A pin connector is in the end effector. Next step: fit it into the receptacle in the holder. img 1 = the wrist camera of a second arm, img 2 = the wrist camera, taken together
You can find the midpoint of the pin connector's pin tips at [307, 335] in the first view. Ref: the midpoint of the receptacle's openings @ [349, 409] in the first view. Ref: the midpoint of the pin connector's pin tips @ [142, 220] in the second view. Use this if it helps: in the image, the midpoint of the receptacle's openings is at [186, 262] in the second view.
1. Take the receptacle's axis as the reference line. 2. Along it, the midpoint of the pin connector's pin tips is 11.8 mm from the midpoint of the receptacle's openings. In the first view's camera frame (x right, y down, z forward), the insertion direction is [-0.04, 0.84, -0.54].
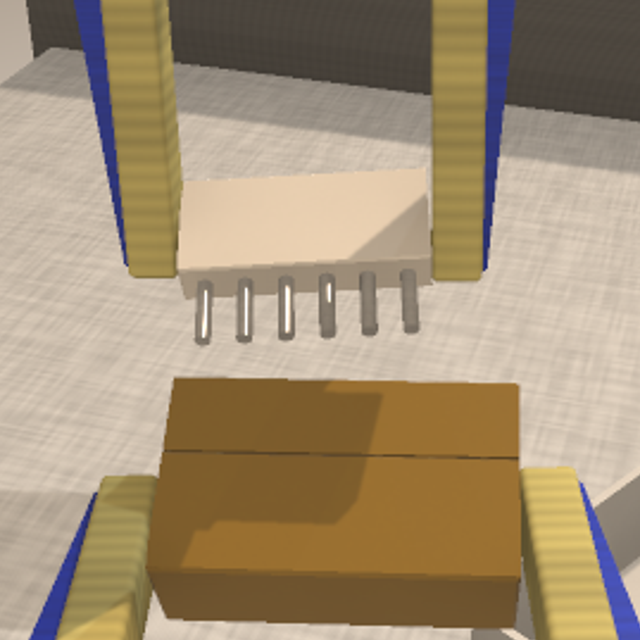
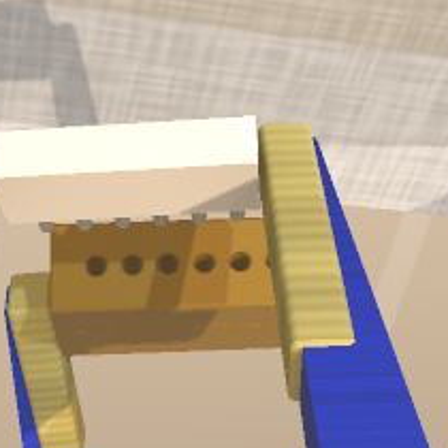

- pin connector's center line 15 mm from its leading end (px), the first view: [306, 240]
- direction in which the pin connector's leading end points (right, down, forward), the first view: [0.04, 0.83, -0.55]
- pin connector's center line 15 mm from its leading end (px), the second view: [128, 175]
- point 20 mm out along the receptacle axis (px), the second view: [188, 210]
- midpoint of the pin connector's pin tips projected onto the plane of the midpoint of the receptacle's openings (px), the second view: [143, 250]
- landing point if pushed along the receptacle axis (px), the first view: [299, 417]
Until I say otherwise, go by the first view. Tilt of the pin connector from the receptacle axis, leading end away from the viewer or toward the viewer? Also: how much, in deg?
1 degree toward
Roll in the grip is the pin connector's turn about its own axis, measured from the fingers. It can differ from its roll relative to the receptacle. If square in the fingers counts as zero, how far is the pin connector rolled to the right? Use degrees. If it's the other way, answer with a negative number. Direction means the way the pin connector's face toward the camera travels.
0
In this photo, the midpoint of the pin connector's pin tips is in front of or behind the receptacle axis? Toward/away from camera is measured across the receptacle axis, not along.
behind
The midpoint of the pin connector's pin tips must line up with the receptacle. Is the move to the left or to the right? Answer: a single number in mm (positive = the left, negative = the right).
-6
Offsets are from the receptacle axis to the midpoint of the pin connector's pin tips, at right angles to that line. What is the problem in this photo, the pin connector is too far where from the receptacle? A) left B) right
A
